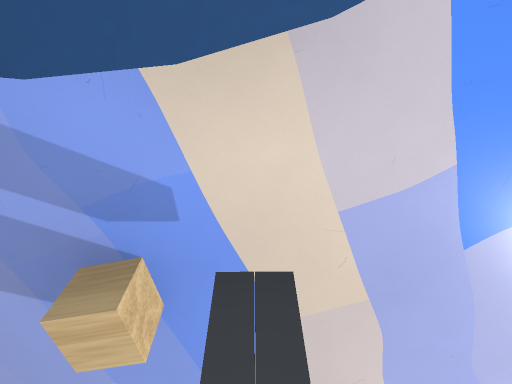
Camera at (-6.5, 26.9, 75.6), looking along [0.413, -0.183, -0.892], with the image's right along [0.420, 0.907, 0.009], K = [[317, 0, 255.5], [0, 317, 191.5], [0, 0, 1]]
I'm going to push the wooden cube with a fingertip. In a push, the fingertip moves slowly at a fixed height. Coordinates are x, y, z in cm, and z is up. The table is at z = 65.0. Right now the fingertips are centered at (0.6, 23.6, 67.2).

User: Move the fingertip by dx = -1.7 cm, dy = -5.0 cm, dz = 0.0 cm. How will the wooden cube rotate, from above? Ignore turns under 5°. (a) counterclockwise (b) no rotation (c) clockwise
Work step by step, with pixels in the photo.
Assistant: The push goes from (254, 285) to (105, 298).
In the photo, it goes mostly left.
The center of mass is at (110, 312). Projected to the push's height, it's at (101, 329).
The push's line passes above the center of mass.
Pushing left, above the center of mass, turns it counterclockwise.
Answer: a
